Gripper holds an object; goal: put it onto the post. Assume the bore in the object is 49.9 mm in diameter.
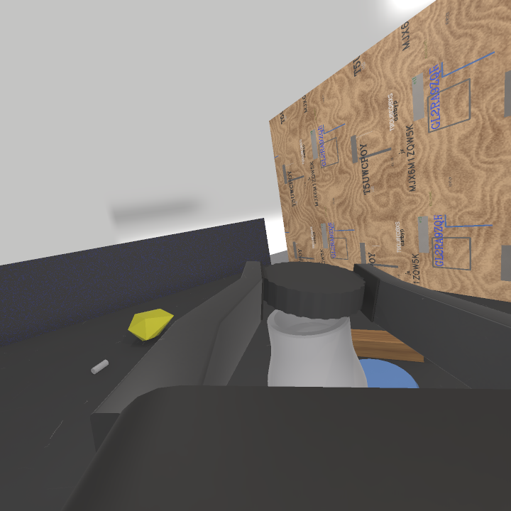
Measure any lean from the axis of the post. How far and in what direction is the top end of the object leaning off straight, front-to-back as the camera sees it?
2° toward the camera
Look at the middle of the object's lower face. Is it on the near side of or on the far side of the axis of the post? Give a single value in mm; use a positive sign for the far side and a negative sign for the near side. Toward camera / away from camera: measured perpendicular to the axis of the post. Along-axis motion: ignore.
-7.4
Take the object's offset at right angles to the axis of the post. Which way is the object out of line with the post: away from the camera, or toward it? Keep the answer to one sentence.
It is out of line toward the camera.
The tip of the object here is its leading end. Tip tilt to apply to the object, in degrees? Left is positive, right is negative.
-11°
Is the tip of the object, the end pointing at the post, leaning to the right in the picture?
No
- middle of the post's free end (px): (306, 315)
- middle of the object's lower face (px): (309, 295)
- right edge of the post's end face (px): (346, 311)
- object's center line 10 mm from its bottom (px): (310, 278)
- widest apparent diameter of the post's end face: 79 px
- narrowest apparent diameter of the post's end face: 35 px
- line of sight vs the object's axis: 68°
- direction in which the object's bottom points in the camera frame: [-0.02, 0.97, 0.23]
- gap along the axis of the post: 15.4 mm
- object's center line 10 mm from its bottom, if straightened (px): (307, 278)
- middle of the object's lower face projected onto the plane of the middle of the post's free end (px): (312, 320)
